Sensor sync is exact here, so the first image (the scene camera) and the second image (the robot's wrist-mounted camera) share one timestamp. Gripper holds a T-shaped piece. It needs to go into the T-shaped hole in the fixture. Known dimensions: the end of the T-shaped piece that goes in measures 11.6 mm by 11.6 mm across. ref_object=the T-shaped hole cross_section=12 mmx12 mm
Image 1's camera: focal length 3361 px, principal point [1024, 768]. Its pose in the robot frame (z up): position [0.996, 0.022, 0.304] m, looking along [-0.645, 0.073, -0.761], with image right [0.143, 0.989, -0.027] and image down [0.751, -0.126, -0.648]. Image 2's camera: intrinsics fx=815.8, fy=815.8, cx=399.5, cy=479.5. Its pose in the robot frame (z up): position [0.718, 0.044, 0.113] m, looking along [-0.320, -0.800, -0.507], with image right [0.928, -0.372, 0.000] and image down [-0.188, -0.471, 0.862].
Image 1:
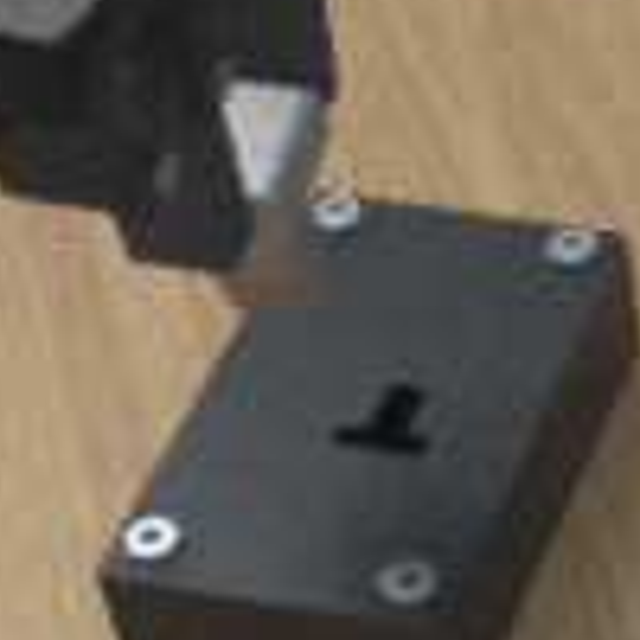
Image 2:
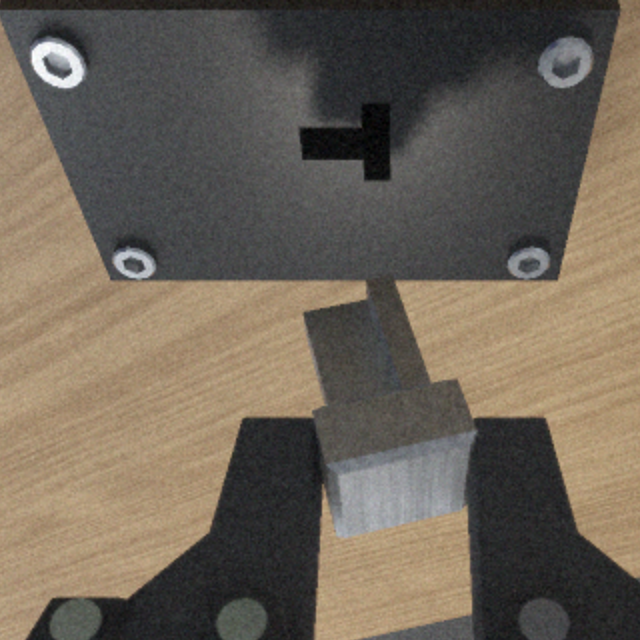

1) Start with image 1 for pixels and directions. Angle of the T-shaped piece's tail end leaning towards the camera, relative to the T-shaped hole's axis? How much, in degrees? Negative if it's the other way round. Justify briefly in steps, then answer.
Tip at [292, 275]
10 mm back along its center line: [268, 226]
If it were straight, that would be at [275, 209]
The difference has a component of 12.5 px closer to the camera
At about 5.51 px/mm, that's 12.5 / 5.51 = 2.3 mm
Its tail end leans asin(2.3 / 10) = 13° that way, so its tip points farther from the camera
So: 13
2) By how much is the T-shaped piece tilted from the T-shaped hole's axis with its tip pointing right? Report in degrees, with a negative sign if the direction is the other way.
7
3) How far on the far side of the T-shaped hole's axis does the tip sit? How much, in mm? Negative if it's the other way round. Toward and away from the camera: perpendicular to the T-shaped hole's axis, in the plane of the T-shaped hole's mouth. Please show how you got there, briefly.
Image 1: tip at [292, 275], T-shaped hole at [393, 418]
Image 2: tip at [348, 313], T-shaped hole at [345, 143]
Let g be the gap along the axis, d the offset away from image 1's camera, and s the offset to the right in image 1
s ≈ -7.7 mm
In image 1 it looks 18.8 mm out along the axis: 0.74 g + 0.67 d + 0.01 s = 18.8
In image 2 it looks 1.5 mm across the axis (right is positive): -0.81 d - 0.59 s = 1.5
Solving: g = 22.1 mm, d = 3.8 mm
So: 3.8
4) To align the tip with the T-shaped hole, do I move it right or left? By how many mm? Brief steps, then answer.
Tip at [292, 275], T-shaped hole at [393, 418]
Gap along the axis ≈ 22.2 mm
Pushed straight in, it lands at [326, 411]
Its miss has a component of 63.0 px left
Scale that way ≈ 8.23 px/mm
Offset = 63.0 / 8.23 = 7.7 mm
So: 7.7 mm right
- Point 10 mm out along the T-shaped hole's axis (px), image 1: [379, 357]
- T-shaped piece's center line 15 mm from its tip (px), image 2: [377, 405]
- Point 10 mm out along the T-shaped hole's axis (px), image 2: [342, 195]
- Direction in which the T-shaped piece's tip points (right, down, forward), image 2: [-0.26, -0.83, 0.49]
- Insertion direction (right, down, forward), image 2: [0.00, -0.86, 0.51]
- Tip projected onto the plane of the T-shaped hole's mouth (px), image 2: [353, 195]
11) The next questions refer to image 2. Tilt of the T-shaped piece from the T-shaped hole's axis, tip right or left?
Left
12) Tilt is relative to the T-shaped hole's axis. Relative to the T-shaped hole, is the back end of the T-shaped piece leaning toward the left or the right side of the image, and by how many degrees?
Toward the right side, 15 degrees
